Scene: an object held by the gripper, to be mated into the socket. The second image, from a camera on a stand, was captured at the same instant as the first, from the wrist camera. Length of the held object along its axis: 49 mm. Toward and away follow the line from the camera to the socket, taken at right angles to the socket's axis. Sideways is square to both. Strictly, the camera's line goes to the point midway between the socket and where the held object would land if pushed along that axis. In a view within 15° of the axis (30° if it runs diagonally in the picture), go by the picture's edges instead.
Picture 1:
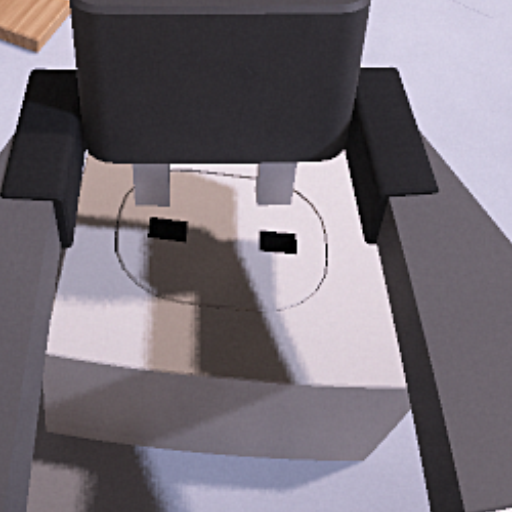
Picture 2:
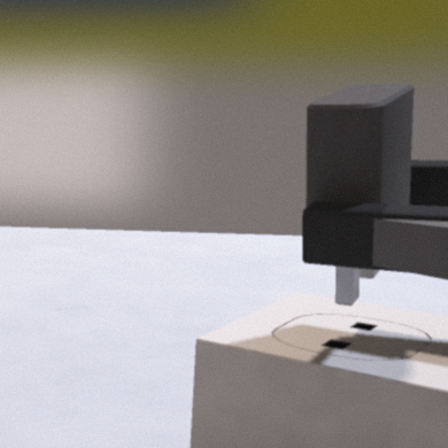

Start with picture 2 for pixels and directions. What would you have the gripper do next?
Tilt the object's top 3 deg right and 6 deg farther from the camera, pivoting on its tip. Turn it 4 deg clockwise, as seen from its top. Shift the object 1 mm left and 4 mm farther from the camera. Then guide it straight in.
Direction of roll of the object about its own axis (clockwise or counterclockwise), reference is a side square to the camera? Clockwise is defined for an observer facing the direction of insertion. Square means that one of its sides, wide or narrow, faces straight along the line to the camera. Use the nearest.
clockwise
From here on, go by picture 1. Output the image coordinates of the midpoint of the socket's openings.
(223, 236)
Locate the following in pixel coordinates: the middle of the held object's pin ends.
(213, 199)
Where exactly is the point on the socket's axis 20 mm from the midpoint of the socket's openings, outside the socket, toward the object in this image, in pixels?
(240, 172)
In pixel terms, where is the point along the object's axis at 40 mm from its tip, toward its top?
(219, 25)
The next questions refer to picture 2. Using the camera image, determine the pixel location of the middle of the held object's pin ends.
(358, 288)
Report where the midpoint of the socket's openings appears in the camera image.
(350, 335)
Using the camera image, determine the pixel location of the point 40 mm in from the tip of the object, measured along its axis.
(362, 129)
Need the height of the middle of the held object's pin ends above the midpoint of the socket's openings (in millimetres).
13 mm
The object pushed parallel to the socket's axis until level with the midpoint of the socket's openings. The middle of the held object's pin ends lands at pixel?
(353, 339)
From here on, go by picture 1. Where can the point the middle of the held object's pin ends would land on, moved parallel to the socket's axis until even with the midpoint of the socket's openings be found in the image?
(203, 241)
